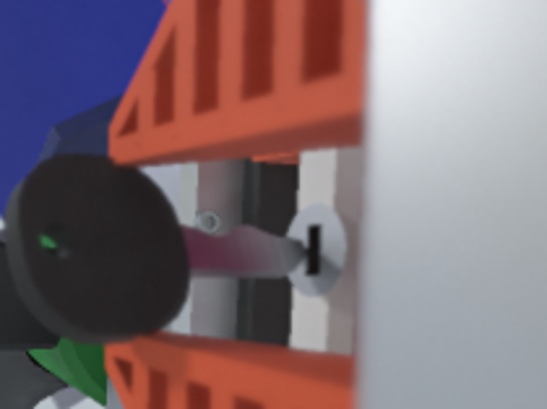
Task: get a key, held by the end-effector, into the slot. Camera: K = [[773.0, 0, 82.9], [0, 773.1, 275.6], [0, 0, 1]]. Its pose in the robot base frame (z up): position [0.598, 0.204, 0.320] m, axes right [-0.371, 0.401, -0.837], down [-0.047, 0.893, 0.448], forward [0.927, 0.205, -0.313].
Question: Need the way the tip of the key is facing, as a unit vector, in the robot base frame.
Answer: [0.17, 0.45, -0.88]

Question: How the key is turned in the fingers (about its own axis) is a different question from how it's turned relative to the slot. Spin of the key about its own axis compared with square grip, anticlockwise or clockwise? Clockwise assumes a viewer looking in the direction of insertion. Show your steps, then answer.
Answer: Across its tip, its midline runs from [296, 244] to [300, 257]
Square in the fingers, that would run from [298, 243] to [298, 258]
So it's rolled about 22° anticlockwise
So: Anticlockwise

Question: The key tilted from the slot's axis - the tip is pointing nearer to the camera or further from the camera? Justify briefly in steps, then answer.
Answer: If it were straight, the key would be seen about 53° from end-on
It's seen about 43° from end-on
Its back end leans 53 - 43 = 10° nearer to the camera, so its tip points further from the camera
So: Further

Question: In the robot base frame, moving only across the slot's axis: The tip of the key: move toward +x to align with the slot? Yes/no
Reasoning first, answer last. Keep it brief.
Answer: Move toward the bottom of the picture ≈ -0.2 mm, along [0.02, 0.88, 0.48]
Move further from the camera ≈ -2.0 mm, along [1.00, -0.02, -0.01]
x: -0.2 × 0.02 + -2.0 × 1.0 = -2.0 mm
So: No

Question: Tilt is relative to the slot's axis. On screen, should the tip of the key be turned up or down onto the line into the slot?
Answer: down

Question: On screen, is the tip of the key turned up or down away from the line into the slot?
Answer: up

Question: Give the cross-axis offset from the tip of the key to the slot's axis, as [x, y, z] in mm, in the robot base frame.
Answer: [-2.0, -0.2, -0.1]

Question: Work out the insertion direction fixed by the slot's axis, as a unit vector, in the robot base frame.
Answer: [0.00, 0.48, -0.88]

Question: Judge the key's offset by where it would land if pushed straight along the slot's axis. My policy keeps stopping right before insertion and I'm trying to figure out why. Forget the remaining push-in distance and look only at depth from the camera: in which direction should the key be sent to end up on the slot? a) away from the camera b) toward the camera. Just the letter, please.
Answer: b

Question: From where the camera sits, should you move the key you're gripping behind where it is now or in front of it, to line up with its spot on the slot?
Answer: In front

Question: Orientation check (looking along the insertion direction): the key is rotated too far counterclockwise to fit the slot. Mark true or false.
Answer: True

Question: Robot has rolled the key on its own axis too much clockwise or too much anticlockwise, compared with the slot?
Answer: anticlockwise

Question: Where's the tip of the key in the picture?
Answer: [298, 251]

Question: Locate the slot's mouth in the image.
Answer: [313, 250]

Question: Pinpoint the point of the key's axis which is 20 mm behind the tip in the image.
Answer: [181, 248]

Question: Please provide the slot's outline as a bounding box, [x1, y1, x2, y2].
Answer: [305, 224, 322, 276]

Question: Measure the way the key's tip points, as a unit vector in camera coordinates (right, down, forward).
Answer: [0.85, 0.00, 0.52]

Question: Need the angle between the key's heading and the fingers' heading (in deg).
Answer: 90°

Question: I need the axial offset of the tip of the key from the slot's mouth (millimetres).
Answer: 1.0 mm

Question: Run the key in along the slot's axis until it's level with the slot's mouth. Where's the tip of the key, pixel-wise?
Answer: [304, 251]

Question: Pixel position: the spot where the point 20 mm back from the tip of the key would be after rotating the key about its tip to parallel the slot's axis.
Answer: [166, 243]
